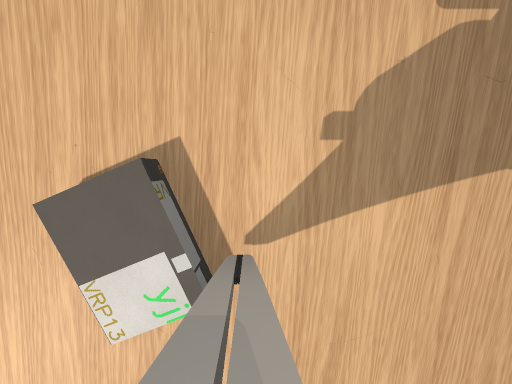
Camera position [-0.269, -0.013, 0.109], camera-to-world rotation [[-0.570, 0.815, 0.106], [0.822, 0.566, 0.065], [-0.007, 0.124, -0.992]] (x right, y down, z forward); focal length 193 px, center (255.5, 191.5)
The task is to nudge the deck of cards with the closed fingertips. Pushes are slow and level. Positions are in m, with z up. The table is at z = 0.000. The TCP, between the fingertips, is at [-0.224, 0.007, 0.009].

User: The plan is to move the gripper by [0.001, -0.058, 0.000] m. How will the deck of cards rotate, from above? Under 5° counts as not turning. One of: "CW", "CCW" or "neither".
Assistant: CCW

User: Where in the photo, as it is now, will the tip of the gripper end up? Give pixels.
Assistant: [148, 199]

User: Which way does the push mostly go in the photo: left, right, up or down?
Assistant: left

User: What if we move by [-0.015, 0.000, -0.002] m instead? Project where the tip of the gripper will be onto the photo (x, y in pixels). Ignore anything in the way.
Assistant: [255, 234]

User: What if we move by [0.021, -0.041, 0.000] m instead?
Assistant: [156, 246]
